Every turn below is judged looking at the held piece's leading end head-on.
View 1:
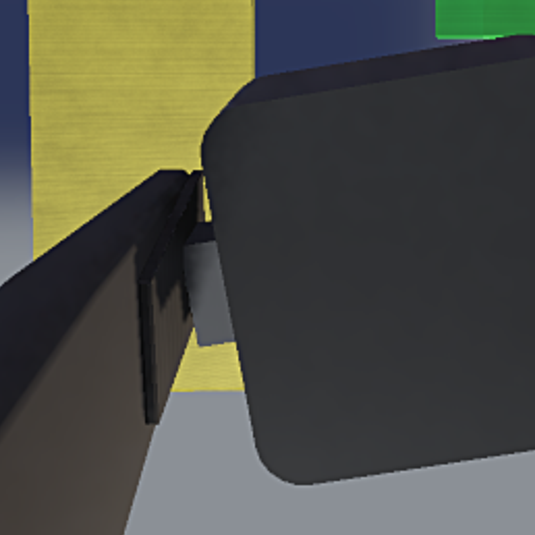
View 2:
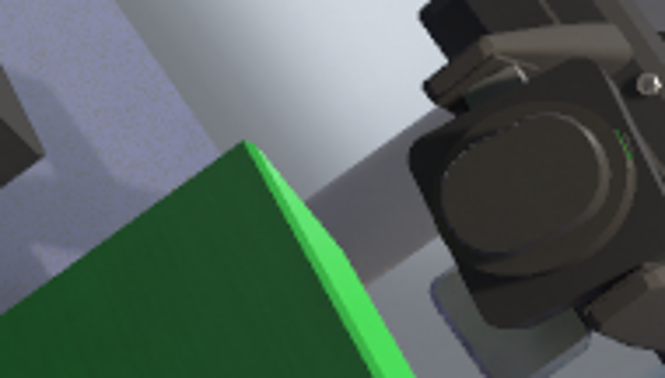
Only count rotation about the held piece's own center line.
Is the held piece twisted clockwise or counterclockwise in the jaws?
clockwise
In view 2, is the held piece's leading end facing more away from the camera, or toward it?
toward
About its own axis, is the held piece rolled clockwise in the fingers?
yes
